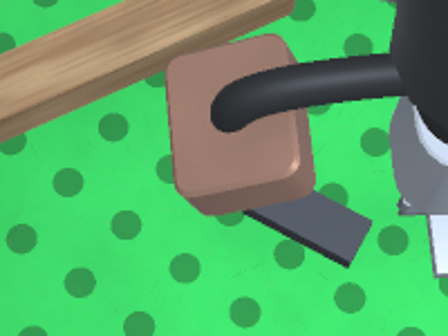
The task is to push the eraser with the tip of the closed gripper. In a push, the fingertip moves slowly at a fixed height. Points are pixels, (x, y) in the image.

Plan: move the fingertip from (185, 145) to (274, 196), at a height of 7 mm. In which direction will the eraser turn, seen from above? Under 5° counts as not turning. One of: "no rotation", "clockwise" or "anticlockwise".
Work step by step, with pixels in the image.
In the image, it goes mostly right.
The center of mass is at (307, 217).
The push's line passes through the center of mass.
Pushing right, through the center of mass, slides it with almost no turn.
Answer: no rotation
